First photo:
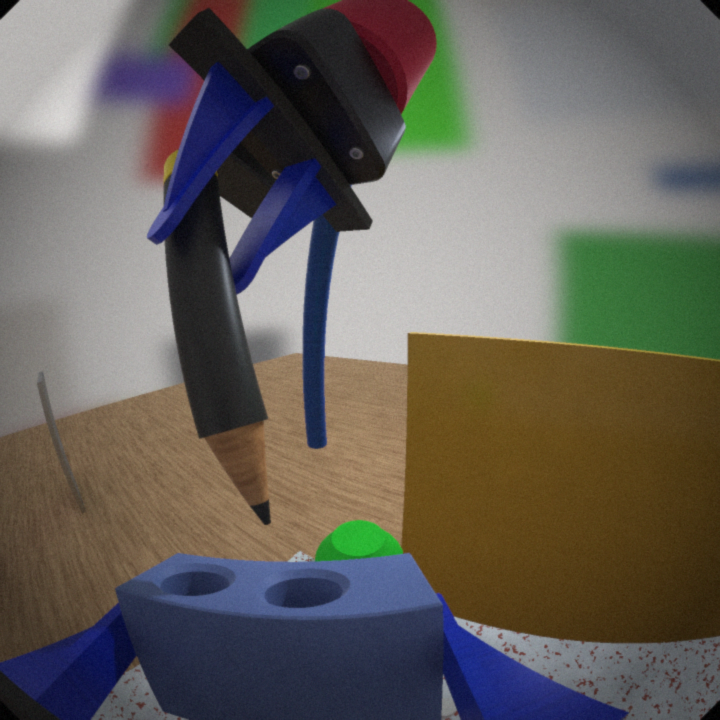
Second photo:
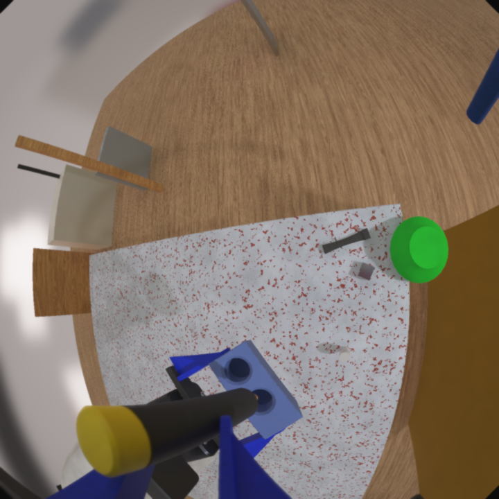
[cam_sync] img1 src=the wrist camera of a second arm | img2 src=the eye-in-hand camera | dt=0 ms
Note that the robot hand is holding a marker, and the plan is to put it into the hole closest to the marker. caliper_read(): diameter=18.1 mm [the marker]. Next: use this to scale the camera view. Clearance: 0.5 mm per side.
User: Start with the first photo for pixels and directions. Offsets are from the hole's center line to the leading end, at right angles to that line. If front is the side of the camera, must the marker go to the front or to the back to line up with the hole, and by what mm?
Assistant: To the front, 6 mm.

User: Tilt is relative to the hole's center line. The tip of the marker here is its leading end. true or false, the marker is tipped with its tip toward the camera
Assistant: false

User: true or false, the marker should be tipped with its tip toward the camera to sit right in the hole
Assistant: true

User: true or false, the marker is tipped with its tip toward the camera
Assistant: false

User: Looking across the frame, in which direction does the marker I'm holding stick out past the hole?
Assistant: To the left.

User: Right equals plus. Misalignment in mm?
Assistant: -7 mm

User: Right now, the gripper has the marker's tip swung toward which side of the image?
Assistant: Right

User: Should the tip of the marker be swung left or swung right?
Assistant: It should be swung left.

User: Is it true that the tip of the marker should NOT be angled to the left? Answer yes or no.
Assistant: no
